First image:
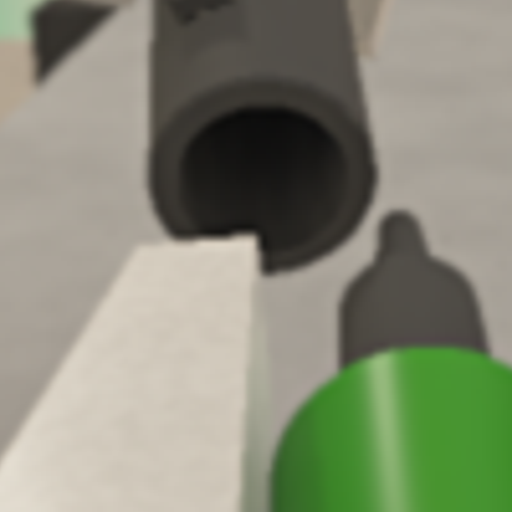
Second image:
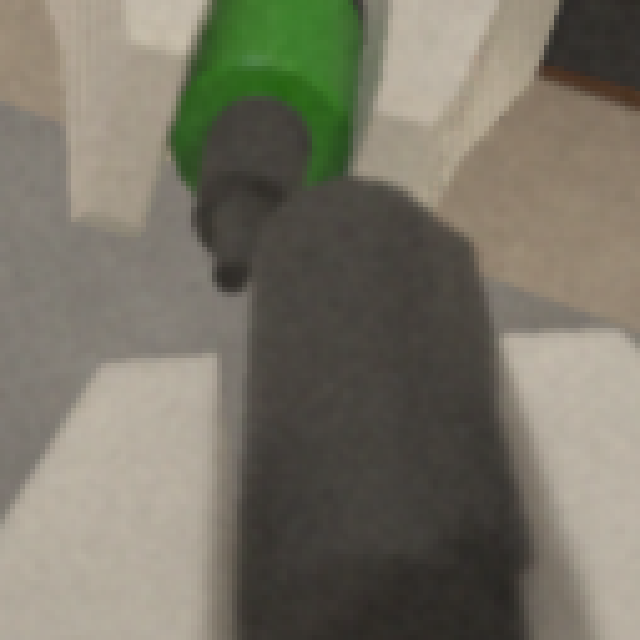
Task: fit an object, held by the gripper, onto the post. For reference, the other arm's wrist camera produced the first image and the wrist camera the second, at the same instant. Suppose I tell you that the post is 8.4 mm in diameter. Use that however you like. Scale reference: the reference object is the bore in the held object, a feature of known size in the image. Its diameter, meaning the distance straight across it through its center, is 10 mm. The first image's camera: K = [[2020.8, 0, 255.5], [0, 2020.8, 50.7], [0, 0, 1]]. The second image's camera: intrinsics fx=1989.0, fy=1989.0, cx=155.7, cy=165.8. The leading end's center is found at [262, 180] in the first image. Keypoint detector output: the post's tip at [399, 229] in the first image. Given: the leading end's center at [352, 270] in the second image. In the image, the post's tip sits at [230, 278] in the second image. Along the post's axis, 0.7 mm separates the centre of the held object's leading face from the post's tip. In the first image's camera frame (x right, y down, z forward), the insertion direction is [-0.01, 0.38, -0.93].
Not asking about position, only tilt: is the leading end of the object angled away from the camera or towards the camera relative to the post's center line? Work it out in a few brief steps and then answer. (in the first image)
Leading end at [262, 180]
20 mm back along its center line: [250, 29]
If it were straight, that would be at [265, 49]
The difference has a component of 20.2 px towards the camera
At about 13.97 px/mm, that's 20.2 / 13.97 = 1.4 mm
Its rear end leans asin(1.4 / 20) = 4° that way, so its leading end points away from the camera
So: away

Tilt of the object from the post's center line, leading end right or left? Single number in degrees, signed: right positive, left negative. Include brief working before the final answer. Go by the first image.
Leading end at [262, 180]
20 mm back along its center line: [250, 29]
If it were straight, that would be at [265, 49]
The difference has a component of 13.7 px left
At about 15.04 px/mm, that's 13.7 / 15.04 = 0.9 mm
Its rear end leans asin(0.9 / 20) = 3° that way, so its leading end points right
So: 3

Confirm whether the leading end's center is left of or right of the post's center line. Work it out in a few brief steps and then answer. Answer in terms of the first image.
Leading end at [262, 180], post at [399, 229]
Gap along the axis ≈ 0.7 mm
Pushed straight on, it lands at [262, 186]
Its miss has a component of 134.1 px left
Scale that way ≈ 17.46 px/mm
Offset = 134.1 / 17.46 = 7.7 mm
So: left

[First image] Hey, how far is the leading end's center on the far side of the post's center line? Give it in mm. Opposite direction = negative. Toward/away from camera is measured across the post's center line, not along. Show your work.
The first image: leading end at [262, 180], post at [399, 229]
The second image: leading end at [352, 270], post at [230, 278]
Let g be the gap along the axis, d the offset away from the first image's camera, and s the offset to the right in the first image
s ≈ -7.7 mm
In the first image it looks 3.6 mm out along the axis: 0.46 g - 0.89 d - 0.06 s = 3.6
In the second image it looks -2.3 mm out along the axis: 0.43 g + 0.9 d - 0.03 s = -2.3
Solving: g = 0.7 mm, d = -3.2 mm
So: -3.2
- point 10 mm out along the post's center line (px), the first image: [390, 154]
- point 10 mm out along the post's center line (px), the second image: [216, 345]
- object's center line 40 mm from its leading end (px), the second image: [374, 577]
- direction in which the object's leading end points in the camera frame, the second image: [0.07, -0.32, 0.95]
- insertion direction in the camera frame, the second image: [0.13, -0.37, 0.92]
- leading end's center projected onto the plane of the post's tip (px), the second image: [352, 265]
